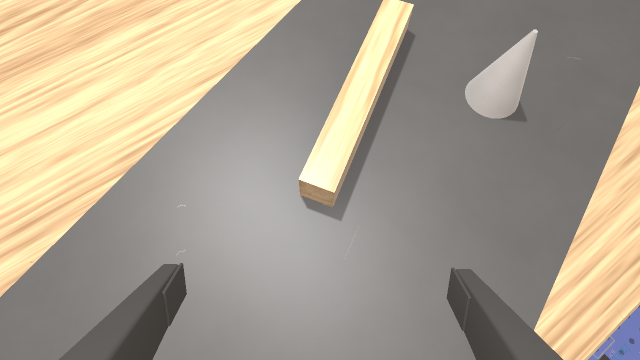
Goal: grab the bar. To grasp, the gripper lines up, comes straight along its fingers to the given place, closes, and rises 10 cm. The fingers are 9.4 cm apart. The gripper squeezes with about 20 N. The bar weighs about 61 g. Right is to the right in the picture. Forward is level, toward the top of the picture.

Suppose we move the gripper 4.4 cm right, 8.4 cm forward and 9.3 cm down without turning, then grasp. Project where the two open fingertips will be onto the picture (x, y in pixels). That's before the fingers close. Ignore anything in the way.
(312, 176) and (453, 178)

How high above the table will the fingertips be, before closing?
0.8 cm

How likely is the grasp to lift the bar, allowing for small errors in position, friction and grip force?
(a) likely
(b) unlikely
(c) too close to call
b

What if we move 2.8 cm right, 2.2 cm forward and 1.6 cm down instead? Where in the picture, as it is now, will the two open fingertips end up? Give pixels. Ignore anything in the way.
(271, 231) and (496, 235)

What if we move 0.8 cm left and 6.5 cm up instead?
(45, 218) and (507, 226)

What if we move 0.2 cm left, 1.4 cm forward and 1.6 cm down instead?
(196, 251) and (426, 255)

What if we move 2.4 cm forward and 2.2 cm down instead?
(208, 230) and (425, 234)
